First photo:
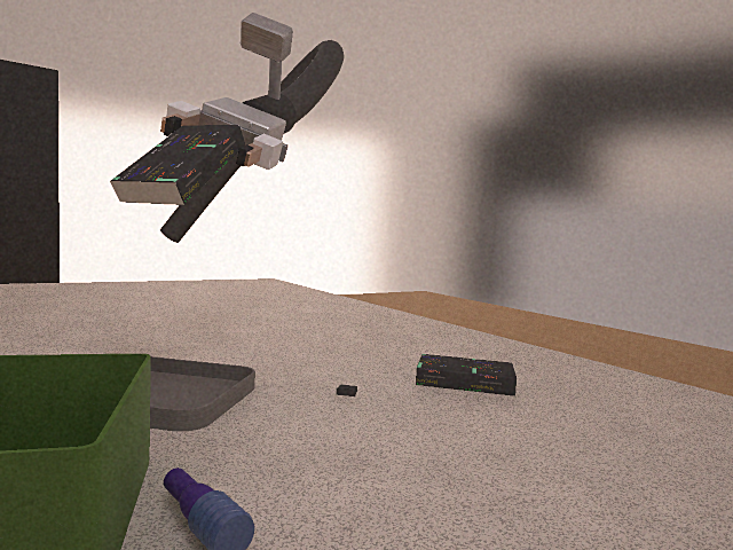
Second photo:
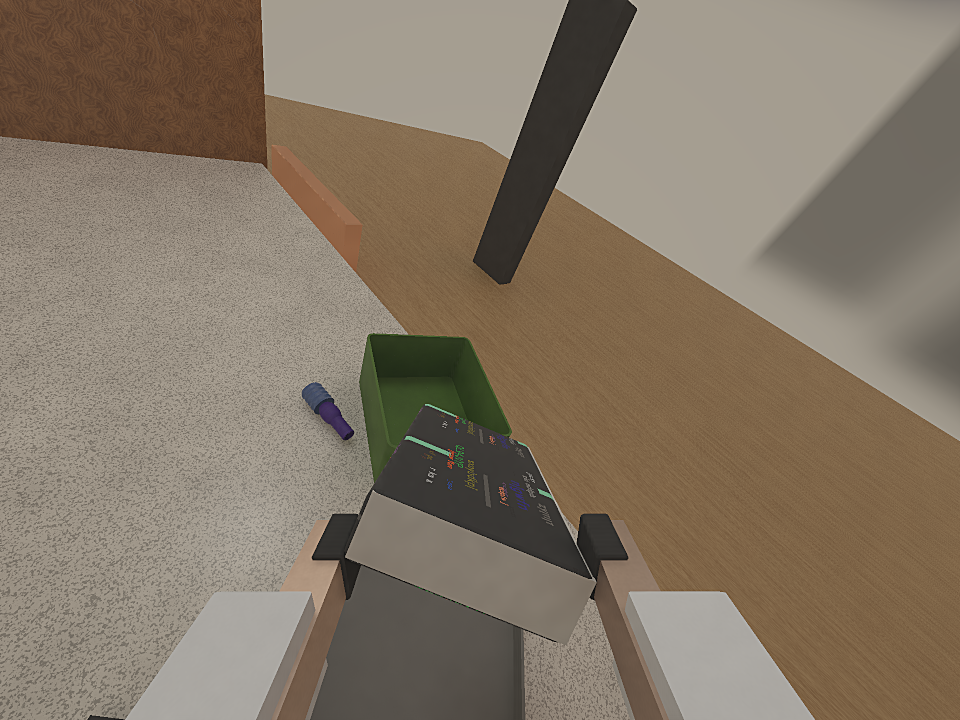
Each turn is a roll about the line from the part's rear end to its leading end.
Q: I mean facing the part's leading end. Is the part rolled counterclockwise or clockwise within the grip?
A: counterclockwise
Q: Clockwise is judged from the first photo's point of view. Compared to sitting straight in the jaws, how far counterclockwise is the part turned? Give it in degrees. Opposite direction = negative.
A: 23
